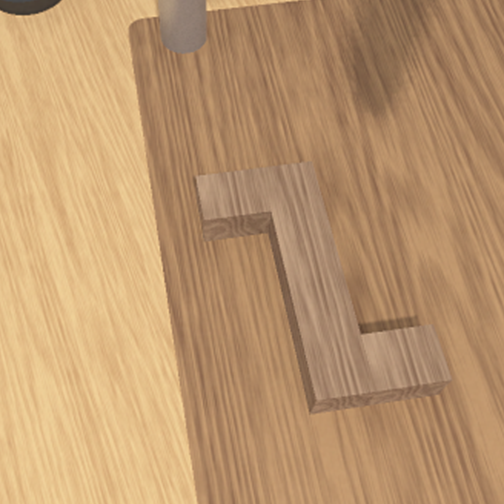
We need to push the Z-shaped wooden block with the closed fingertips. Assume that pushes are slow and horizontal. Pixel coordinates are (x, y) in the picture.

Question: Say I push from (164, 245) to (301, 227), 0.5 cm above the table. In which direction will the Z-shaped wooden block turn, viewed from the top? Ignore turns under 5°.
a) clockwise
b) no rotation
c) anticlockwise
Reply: a
